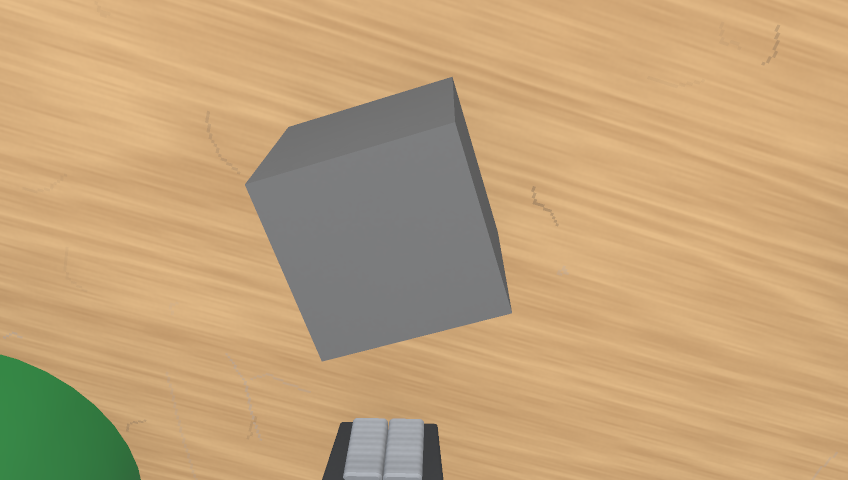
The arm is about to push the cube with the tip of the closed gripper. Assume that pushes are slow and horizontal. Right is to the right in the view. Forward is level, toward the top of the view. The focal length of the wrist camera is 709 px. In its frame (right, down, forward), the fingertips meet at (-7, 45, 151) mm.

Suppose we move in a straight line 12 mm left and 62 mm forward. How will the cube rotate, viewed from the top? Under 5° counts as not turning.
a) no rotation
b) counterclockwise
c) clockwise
c

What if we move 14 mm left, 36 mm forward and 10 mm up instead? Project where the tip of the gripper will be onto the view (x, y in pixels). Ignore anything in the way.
(306, 327)
